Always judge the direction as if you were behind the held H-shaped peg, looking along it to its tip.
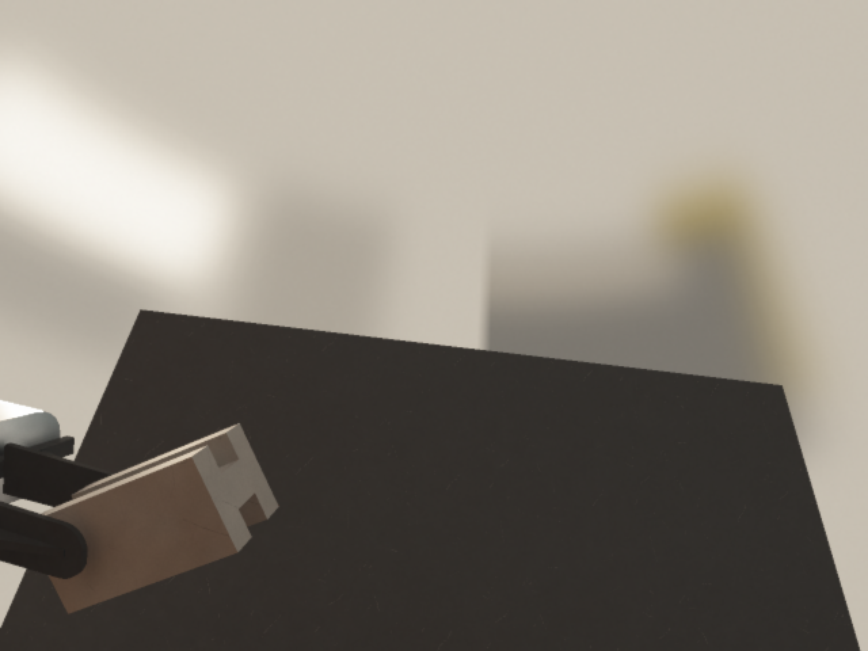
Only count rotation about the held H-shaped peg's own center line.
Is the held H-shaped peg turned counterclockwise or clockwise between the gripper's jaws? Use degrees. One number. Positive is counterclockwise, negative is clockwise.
-7
